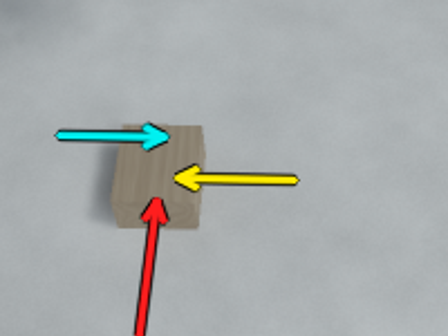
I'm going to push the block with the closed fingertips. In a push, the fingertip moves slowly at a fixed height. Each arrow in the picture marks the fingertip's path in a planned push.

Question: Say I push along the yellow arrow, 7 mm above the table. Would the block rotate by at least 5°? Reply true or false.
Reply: false

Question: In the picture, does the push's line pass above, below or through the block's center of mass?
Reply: Through it

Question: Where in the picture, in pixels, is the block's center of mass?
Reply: (160, 176)

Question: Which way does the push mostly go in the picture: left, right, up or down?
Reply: left

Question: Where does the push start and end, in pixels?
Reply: From (294, 180) to (178, 178)
